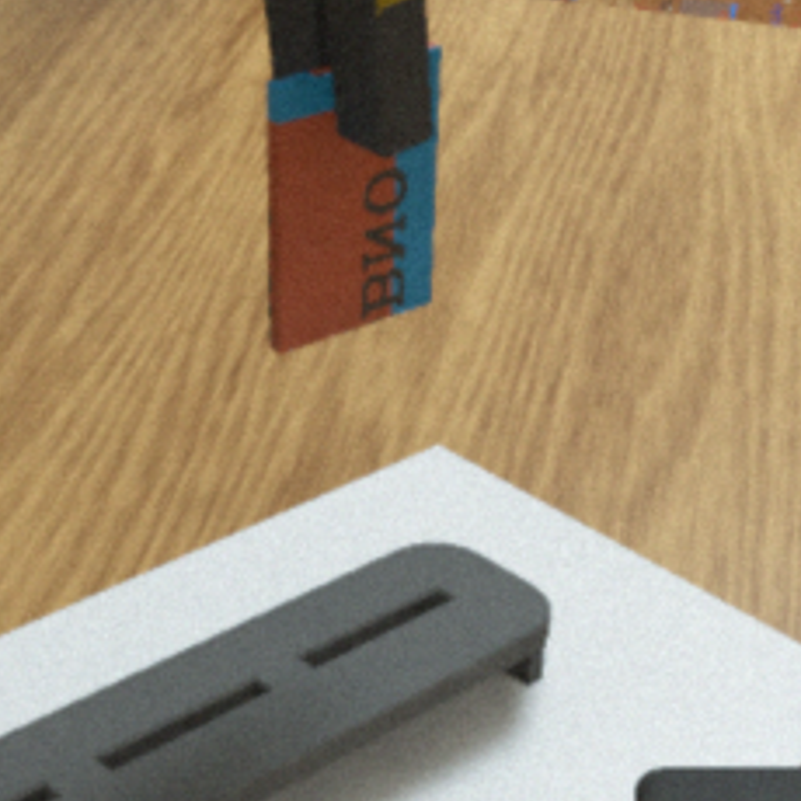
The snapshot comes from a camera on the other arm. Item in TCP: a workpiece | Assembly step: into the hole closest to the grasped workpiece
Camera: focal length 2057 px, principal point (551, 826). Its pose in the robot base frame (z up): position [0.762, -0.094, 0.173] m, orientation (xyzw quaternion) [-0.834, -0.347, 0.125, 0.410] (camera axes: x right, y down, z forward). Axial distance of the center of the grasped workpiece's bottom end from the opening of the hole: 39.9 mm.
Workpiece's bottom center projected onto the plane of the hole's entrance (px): (348, 600)

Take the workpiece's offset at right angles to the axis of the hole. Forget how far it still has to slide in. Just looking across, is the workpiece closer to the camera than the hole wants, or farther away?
farther away

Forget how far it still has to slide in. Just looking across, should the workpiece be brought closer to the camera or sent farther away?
closer

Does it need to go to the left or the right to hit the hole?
right

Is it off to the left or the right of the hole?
left
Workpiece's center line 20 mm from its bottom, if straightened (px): (354, 166)
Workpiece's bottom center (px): (352, 326)
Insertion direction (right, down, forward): [-0.08, 0.77, 0.63]
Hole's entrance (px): (377, 626)

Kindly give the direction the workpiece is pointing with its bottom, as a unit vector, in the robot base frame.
[0.00, 0.00, -1.00]

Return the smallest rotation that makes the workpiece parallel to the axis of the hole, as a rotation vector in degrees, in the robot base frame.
[0, 0, 0]
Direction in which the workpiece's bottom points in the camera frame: [-0.08, 0.77, 0.63]
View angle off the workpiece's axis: 64°
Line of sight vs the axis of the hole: 56°

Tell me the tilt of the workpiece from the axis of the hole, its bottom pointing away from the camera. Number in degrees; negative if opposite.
0

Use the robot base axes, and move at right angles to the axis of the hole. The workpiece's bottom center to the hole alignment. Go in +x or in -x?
+x
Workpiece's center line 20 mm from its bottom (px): (354, 166)
